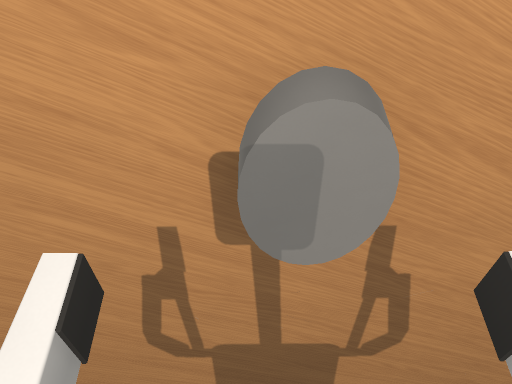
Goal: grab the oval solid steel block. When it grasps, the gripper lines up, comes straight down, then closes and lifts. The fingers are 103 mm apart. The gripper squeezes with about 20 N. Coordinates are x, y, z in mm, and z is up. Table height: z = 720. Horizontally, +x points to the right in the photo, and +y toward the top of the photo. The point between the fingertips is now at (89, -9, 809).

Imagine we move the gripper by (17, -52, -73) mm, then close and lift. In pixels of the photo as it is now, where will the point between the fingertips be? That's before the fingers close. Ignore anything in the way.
(312, 190)

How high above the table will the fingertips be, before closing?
16 mm

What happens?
It's held firmly, and lifts cleanly.
